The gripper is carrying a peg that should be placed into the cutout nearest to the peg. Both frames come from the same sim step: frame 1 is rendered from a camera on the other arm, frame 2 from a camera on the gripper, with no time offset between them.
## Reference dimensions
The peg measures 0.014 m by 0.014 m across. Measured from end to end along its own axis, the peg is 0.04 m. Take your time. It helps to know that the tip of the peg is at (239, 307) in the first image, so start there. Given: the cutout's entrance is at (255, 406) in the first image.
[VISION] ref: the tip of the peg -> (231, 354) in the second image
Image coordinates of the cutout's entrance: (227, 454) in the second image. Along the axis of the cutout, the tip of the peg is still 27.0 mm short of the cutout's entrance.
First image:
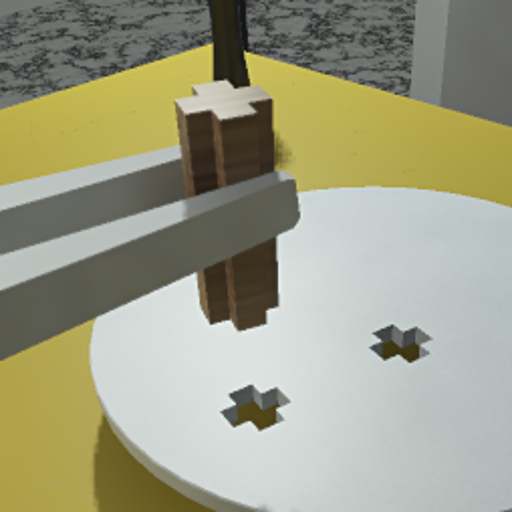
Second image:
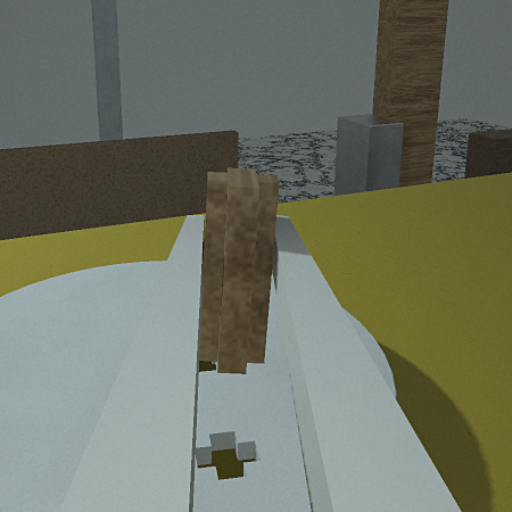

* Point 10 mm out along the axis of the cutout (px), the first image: (252, 371)
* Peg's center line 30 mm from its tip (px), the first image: (228, 159)
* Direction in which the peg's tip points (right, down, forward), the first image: [0.01, 0.71, 0.71]
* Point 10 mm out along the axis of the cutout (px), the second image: (227, 417)
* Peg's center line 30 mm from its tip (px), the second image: (239, 223)
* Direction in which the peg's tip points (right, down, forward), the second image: [-0.05, 0.97, 0.25]
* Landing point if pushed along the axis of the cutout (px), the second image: (230, 458)
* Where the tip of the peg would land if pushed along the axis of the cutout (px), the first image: (251, 410)
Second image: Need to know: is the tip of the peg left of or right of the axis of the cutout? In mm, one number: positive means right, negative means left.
+0.9
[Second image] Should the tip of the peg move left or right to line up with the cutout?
Left
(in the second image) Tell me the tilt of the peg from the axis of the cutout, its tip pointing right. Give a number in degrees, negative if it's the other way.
-3
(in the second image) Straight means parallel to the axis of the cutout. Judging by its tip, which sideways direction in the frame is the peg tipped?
Left
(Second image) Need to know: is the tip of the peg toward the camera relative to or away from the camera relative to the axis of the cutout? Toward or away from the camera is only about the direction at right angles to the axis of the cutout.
Toward
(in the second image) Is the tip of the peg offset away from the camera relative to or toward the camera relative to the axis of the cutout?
Toward
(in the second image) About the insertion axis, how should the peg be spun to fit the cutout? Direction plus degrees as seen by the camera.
CCW 9°
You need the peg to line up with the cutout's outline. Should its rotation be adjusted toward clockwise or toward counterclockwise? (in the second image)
It should be adjusted toward counterclockwise.
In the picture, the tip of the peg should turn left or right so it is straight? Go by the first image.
right
